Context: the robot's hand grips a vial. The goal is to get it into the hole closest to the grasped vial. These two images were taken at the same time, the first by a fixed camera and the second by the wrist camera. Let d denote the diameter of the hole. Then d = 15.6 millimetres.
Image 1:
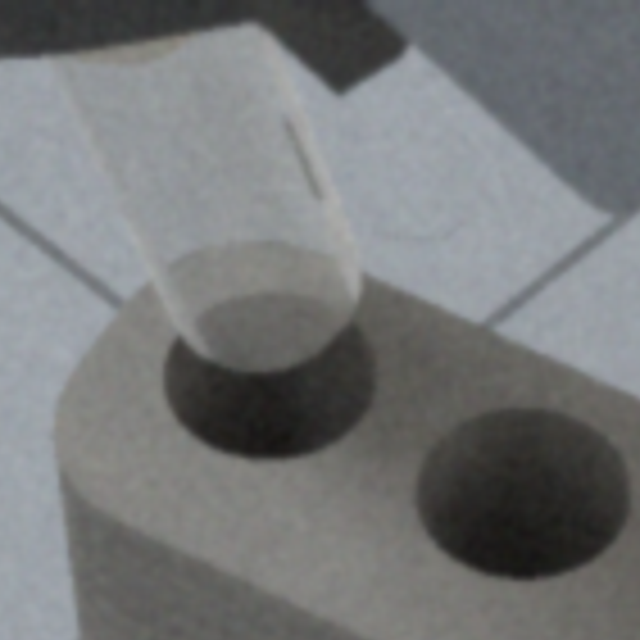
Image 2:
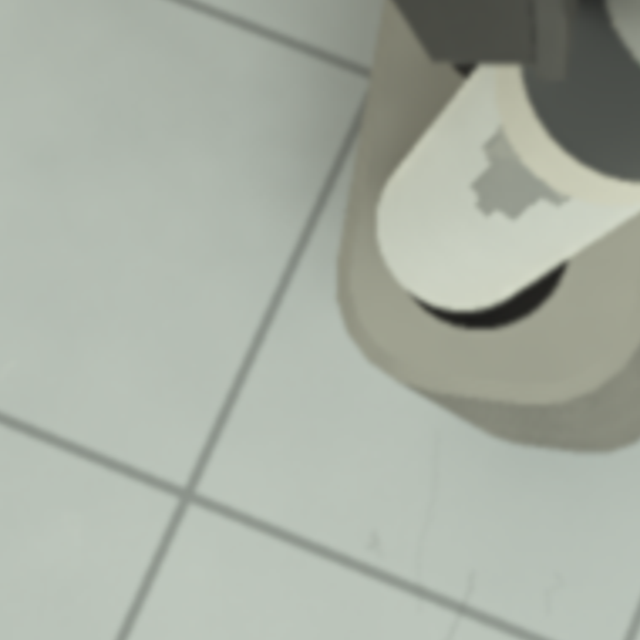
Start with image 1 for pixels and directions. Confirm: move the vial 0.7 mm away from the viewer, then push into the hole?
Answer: Not yet. That move goes the wrong way. Tilt the vial's tail end 8° to the right and 16° away from the viewer, pivoting on its lower end. Move the vial 0.7 mm toward the viewer. Then slide it straight in.
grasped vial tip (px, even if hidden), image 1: (265, 284)
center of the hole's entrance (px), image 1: (270, 375)
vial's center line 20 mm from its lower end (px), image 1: (214, 168)
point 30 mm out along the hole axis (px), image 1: (249, 98)
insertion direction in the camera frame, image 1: [-0.05, 0.52, 0.85]
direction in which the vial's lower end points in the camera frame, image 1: [0.07, 0.25, 0.97]
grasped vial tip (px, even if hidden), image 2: (460, 227)
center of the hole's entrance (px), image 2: (482, 242)
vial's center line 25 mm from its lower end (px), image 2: (521, 171)
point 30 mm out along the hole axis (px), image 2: (432, 176)
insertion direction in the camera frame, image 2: [-0.01, 0.23, 0.97]
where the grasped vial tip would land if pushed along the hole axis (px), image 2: (474, 245)
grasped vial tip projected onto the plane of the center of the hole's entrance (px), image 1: (271, 367)
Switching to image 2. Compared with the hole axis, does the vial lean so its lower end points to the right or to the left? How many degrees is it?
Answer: left, 18°
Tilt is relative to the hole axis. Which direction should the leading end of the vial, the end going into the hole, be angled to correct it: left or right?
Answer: right
